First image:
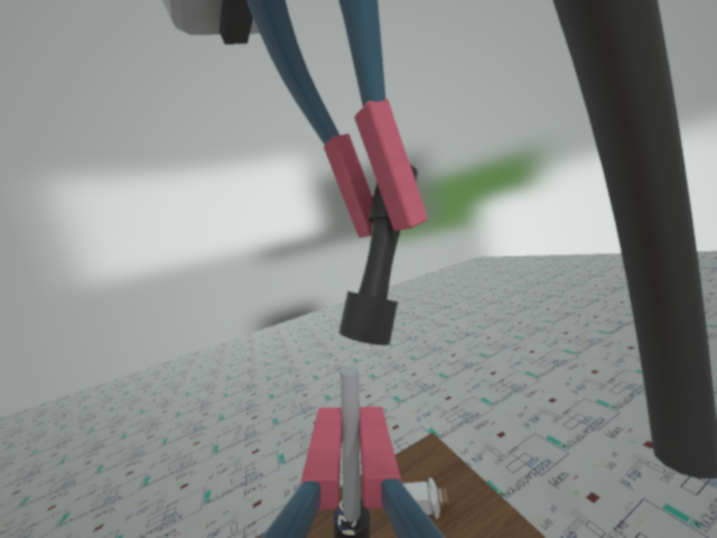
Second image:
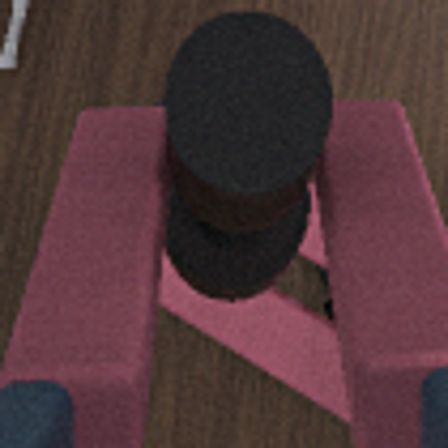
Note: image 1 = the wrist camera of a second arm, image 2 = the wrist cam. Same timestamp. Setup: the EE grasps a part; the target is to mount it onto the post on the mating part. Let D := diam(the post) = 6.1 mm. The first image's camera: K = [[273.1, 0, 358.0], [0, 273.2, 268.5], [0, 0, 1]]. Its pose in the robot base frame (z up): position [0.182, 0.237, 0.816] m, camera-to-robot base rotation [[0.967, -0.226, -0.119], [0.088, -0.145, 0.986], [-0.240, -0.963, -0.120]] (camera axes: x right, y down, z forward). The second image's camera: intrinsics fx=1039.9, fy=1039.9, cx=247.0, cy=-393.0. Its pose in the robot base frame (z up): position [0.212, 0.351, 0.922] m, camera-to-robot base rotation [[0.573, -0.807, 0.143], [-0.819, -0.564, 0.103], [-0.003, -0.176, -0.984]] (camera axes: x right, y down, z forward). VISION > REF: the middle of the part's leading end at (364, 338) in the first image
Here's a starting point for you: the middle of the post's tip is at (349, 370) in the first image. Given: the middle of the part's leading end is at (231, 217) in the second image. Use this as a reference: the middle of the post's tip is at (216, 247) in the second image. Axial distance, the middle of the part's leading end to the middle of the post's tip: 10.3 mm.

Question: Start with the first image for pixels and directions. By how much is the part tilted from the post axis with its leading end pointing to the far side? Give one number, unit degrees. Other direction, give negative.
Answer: -12.6
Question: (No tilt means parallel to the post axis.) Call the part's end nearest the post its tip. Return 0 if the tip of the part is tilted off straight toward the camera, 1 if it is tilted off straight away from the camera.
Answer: 0
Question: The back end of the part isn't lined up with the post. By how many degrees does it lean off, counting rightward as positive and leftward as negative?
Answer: +12.5°
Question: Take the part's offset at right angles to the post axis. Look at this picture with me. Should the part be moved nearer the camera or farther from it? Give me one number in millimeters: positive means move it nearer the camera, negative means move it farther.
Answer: +1.8 mm
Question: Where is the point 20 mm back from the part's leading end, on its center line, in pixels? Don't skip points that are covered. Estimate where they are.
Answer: (376, 279)
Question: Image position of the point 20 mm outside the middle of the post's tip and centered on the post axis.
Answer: (349, 311)
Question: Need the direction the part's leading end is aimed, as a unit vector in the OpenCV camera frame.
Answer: [-0.21, 0.97, -0.08]
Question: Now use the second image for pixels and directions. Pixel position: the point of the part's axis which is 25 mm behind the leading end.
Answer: (236, 179)
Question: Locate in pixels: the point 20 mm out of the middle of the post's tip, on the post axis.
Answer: (233, 284)
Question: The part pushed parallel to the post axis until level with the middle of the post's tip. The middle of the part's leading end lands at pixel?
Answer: (222, 204)
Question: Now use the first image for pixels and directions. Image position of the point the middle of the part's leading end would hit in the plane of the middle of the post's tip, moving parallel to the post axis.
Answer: (364, 367)
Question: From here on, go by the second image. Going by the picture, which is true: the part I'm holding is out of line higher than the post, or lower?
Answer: higher
